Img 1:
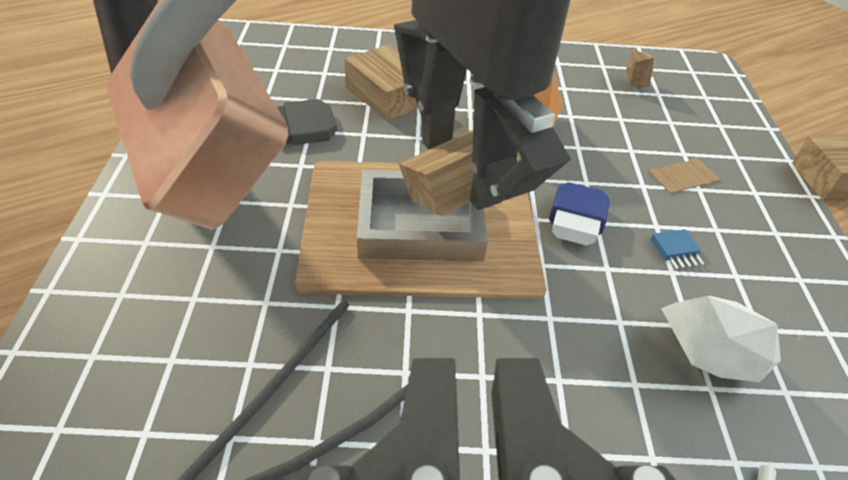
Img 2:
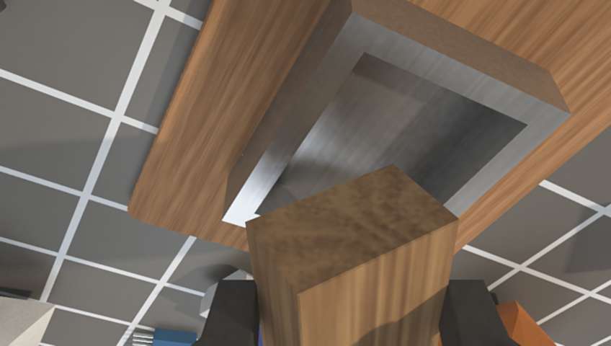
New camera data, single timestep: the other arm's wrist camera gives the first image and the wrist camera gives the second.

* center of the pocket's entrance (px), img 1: (421, 203)
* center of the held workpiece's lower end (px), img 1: (467, 188)
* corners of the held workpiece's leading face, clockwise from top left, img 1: (412, 201), (489, 164), (525, 174), (441, 216)
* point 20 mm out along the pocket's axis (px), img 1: (424, 171)
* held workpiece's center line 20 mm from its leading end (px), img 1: (454, 148)
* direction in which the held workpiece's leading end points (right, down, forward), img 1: [0.32, 0.87, 0.38]
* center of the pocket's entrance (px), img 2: (379, 172)
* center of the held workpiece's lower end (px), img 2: (324, 270)
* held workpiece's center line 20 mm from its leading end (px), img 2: (378, 337)
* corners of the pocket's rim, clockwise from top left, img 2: (364, 51), (528, 124), (389, 255), (253, 213)
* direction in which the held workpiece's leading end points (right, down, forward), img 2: [-0.49, -0.51, 0.71]
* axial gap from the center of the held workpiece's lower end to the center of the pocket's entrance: 12.8 mm
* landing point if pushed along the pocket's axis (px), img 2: (323, 223)
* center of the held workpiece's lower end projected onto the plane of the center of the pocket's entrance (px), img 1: (464, 208)
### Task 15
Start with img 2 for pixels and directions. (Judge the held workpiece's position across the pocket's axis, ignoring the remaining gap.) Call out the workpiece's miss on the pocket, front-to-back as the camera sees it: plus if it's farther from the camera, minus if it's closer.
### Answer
+15.7 mm
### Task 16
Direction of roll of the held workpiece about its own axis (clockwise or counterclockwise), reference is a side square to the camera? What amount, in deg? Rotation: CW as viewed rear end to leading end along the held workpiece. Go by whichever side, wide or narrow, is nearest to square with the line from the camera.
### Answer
clockwise, 24.5°
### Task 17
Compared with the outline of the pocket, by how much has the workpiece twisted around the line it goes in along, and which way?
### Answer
Anticlockwise, 26.7°.
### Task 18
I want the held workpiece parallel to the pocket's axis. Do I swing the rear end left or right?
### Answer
left
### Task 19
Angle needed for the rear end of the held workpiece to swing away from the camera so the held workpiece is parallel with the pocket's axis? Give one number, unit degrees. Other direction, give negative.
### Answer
6.9
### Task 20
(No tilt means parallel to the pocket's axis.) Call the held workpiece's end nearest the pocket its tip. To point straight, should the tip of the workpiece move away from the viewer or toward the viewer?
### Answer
toward
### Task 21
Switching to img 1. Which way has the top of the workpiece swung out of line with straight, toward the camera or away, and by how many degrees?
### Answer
Away from the camera, 20.7°
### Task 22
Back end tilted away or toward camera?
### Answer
away
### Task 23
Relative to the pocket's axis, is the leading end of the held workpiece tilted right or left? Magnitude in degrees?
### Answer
right, 23.6°
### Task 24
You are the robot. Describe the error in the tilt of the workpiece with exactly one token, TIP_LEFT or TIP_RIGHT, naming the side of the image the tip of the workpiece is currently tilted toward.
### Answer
TIP_RIGHT
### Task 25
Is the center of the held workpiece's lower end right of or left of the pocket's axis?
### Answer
right
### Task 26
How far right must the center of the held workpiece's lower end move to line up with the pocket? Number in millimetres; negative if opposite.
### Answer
-20.4
